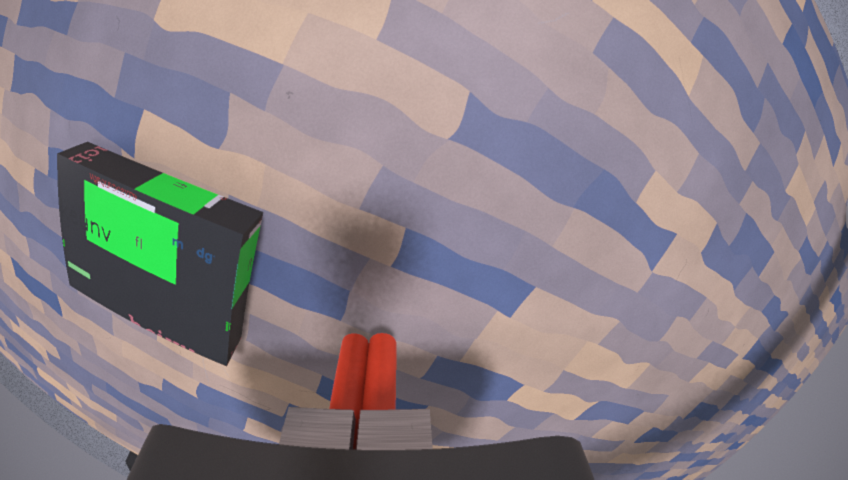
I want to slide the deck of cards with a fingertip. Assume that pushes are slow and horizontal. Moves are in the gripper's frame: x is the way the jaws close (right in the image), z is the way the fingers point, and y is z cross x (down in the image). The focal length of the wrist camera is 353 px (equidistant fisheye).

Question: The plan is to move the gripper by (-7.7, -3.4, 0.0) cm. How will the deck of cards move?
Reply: It slides along with almost no turn.

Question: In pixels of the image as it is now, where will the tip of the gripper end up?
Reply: (181, 273)
